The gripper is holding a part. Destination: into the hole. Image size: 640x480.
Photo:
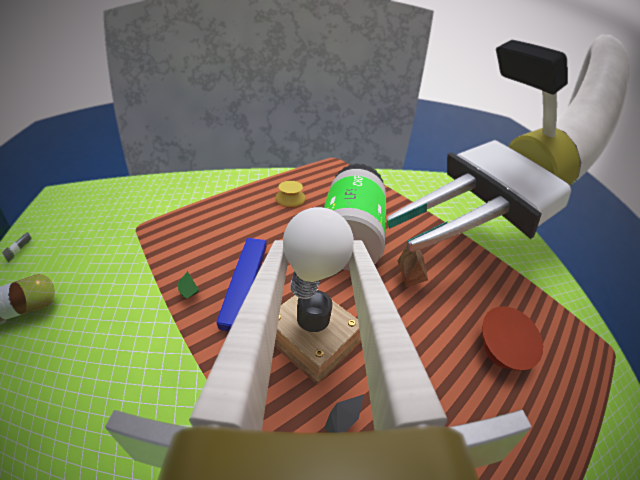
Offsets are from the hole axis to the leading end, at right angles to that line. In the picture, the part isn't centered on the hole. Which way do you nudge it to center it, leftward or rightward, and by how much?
Rightward, 7 mm
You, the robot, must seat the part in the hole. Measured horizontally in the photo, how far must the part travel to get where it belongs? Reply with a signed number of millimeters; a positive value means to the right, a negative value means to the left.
+7 mm
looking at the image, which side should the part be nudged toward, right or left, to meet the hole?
right
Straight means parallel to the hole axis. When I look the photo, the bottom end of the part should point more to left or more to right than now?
right
